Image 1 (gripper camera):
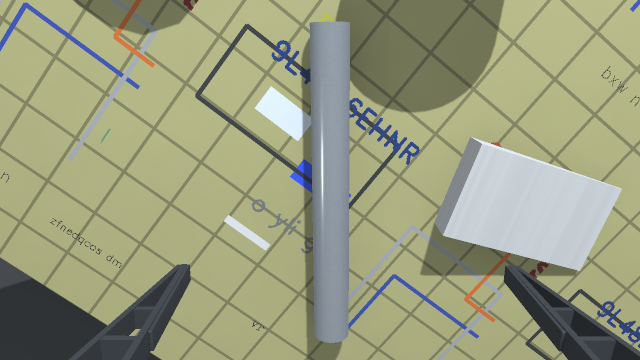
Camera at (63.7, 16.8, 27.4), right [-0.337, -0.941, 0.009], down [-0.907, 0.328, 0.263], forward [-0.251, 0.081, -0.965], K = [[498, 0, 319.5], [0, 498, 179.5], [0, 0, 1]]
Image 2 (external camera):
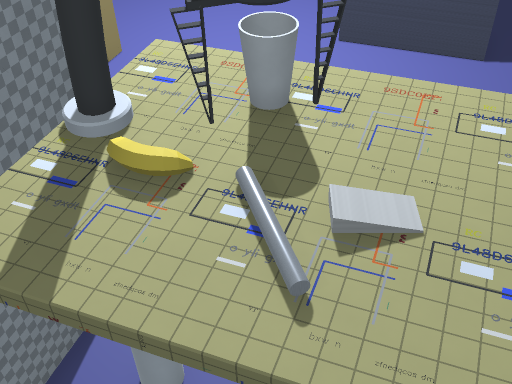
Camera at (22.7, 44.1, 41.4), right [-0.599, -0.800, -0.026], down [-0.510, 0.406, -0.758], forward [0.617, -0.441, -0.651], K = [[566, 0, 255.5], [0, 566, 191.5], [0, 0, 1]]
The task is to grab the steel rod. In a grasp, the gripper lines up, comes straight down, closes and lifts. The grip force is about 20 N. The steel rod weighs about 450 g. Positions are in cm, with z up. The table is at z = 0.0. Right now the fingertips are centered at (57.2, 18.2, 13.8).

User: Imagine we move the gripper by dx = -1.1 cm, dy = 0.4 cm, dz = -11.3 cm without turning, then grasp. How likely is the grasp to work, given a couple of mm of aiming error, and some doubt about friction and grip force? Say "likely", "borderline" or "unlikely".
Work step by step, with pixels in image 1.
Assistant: Open fingertips: (244, 197) and (423, 198)
Their height above the table: 2.5 cm
Way in: clear.
Between the pads: nothing. They close 0.4 cm short of it.
Answer: unlikely
